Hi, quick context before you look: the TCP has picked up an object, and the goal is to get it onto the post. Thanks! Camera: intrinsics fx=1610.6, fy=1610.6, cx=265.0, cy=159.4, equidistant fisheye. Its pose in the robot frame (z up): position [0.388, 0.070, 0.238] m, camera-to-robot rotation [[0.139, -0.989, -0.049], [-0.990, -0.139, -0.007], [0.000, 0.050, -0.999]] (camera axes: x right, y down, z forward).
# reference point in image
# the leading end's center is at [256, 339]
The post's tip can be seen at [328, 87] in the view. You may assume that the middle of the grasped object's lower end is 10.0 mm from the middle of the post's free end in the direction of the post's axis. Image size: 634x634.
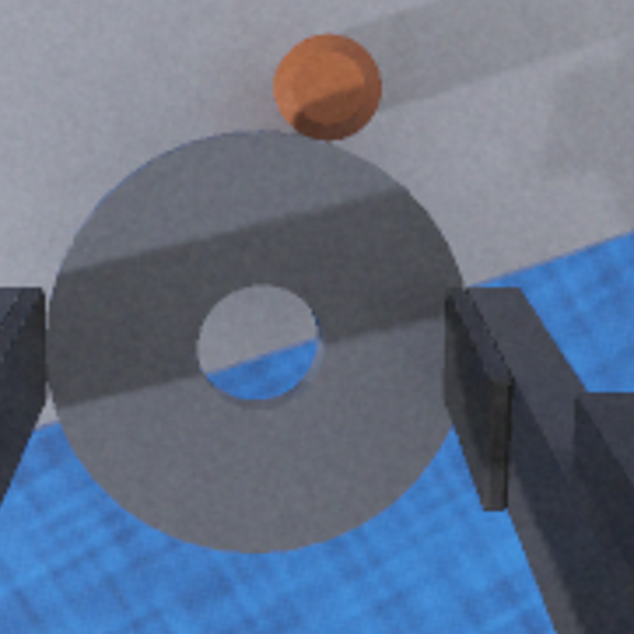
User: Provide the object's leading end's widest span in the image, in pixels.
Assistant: 416 px
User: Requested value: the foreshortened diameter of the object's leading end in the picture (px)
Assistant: 404 px
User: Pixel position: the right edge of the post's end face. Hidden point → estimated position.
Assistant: [365, 87]
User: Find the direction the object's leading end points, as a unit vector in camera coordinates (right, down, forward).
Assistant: [-0.11, -0.07, 0.99]
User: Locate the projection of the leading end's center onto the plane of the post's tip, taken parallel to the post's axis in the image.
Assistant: [256, 325]
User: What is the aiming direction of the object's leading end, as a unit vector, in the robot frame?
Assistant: [0.01, 0.11, -0.99]
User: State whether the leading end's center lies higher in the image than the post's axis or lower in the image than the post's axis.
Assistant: lower
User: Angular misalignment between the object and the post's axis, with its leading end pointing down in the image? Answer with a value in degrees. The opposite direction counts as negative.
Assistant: -1
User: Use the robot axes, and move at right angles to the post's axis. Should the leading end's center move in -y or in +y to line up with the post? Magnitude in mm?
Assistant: -y, 4 mm
